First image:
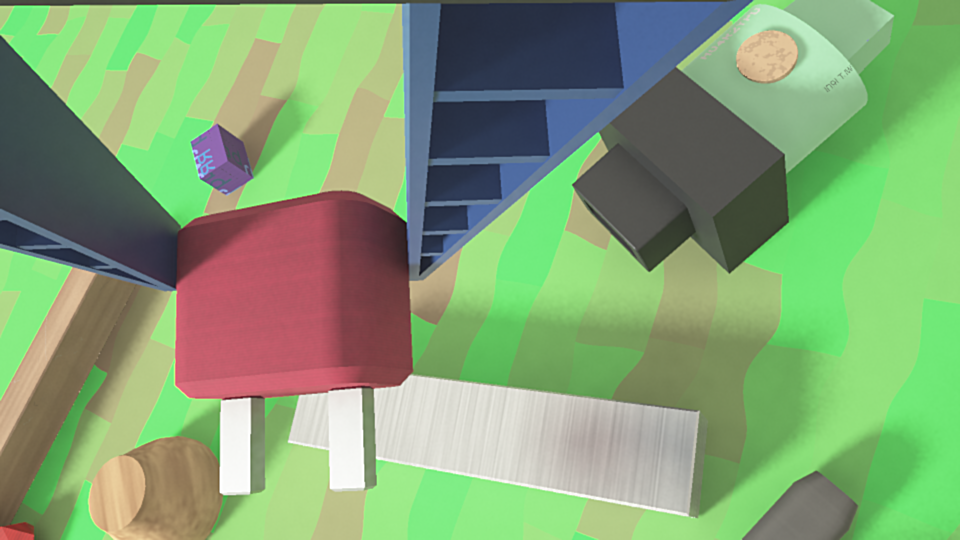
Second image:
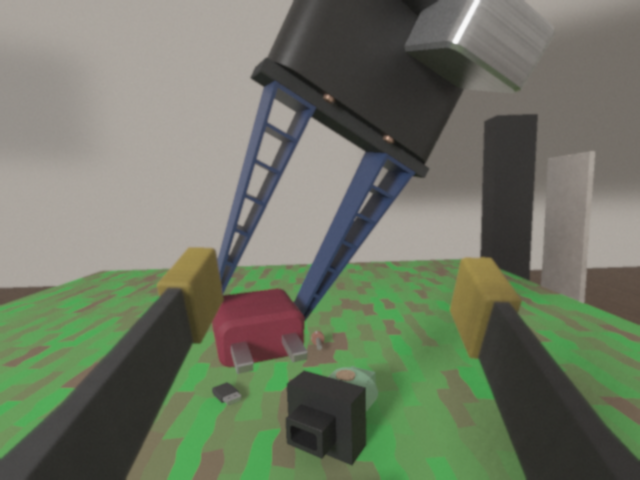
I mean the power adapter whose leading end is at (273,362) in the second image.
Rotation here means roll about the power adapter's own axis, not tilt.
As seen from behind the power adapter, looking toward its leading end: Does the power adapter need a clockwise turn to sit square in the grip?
no
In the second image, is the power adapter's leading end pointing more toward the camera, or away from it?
toward
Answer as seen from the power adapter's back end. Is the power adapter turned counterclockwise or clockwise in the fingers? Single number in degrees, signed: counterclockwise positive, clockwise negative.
-27
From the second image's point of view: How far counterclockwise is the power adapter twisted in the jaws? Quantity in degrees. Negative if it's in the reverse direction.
27
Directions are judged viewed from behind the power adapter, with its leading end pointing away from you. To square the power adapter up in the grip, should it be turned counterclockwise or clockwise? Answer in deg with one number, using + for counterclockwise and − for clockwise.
27
